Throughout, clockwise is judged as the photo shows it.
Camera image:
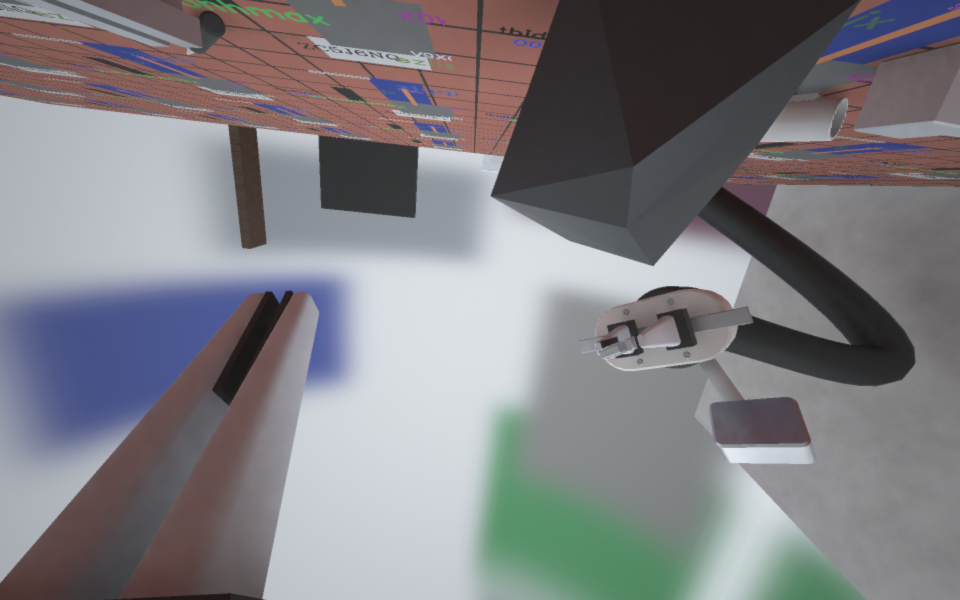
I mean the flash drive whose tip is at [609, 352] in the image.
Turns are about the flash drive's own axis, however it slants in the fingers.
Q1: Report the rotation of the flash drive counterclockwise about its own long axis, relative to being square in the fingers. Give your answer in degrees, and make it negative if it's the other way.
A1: 11

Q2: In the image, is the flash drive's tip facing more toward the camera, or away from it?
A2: toward
